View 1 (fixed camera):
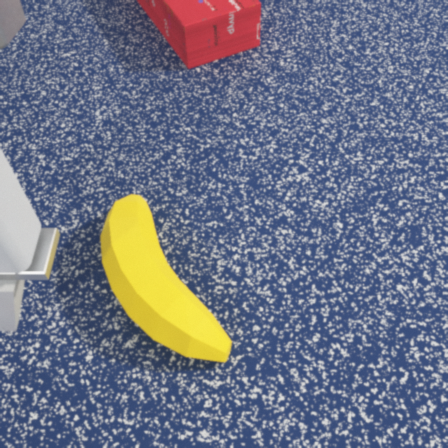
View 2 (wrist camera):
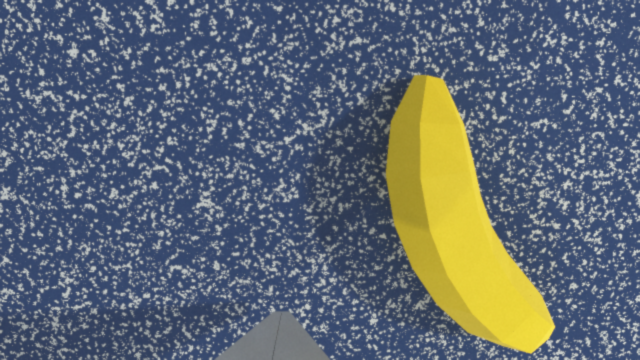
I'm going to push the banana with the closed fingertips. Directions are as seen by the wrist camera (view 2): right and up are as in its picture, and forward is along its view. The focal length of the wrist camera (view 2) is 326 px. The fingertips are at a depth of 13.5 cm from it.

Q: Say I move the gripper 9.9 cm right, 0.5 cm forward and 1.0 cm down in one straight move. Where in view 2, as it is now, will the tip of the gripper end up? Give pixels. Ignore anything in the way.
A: [513, 334]

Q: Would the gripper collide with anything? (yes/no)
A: yes
